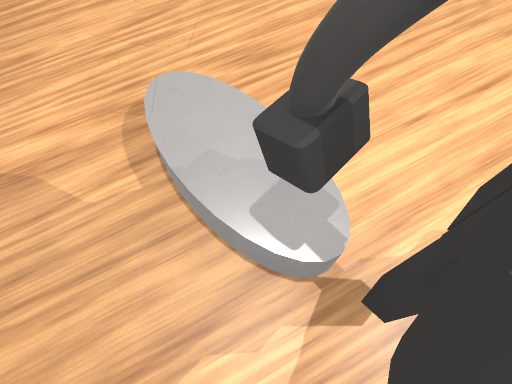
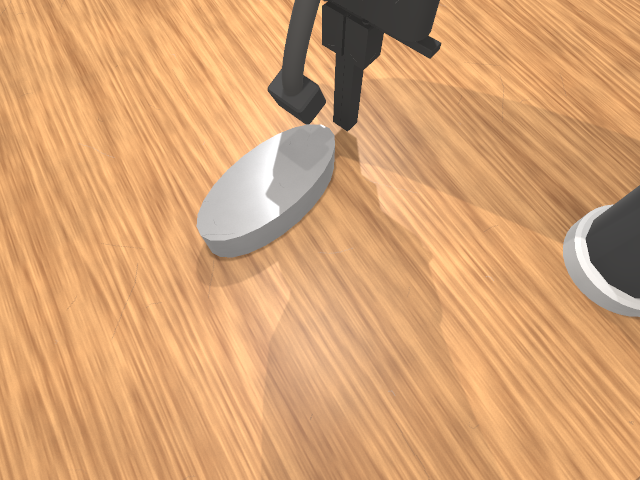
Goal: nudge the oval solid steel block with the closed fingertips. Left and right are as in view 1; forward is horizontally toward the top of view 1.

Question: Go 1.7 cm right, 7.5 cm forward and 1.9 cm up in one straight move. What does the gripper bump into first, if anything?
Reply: Nothing
